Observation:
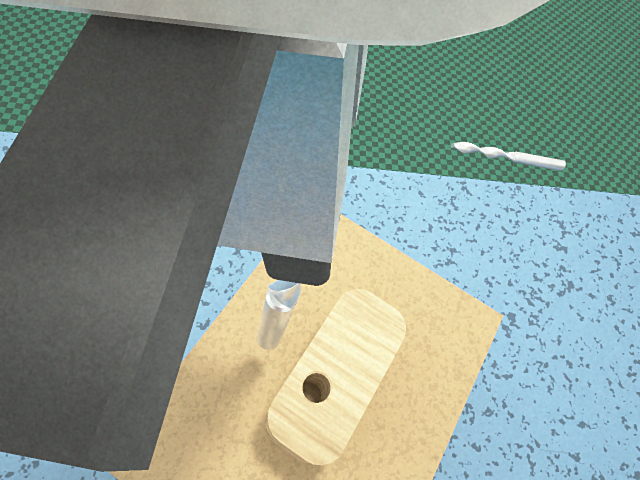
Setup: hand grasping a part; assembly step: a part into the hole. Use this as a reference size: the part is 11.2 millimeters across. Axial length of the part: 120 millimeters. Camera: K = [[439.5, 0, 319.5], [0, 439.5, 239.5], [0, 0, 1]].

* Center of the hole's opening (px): (316, 387)
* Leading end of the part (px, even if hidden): (268, 338)
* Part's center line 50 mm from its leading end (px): (281, 299)
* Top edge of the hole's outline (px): (316, 372)
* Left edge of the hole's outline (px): (302, 387)
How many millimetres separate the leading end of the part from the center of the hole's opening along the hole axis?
Hard to tell from nearly end-on: roughly 0 to 6 mm. A side view would settle it.
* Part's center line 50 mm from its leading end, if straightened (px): (273, 305)
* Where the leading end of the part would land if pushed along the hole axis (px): (268, 339)
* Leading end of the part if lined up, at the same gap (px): (317, 387)
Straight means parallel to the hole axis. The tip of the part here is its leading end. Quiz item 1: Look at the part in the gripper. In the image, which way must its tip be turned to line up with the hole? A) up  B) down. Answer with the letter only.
A
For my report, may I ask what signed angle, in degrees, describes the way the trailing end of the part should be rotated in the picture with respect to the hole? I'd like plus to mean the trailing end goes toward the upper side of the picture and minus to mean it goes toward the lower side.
-3°
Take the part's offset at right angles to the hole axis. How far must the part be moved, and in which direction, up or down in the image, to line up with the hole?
20.9 mm down
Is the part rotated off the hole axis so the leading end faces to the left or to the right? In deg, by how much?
Left, 3°
